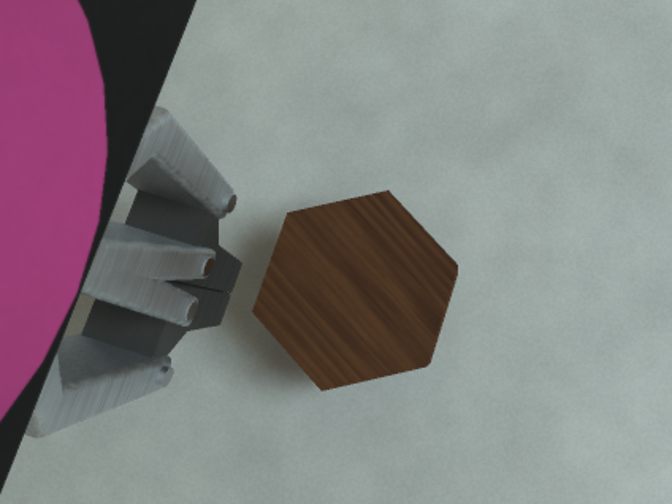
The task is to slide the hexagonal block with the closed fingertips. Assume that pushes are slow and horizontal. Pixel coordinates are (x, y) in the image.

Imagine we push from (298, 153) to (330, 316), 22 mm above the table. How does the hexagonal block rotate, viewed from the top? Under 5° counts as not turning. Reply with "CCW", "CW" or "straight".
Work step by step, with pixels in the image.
In the image, it goes mostly down.
The center of mass is at (362, 292). Projected to the push's height, it's at (358, 289).
The push's line passes left of the center of mass.
Pushing down, left of the center of mass, turns it counterclockwise.
Answer: CCW
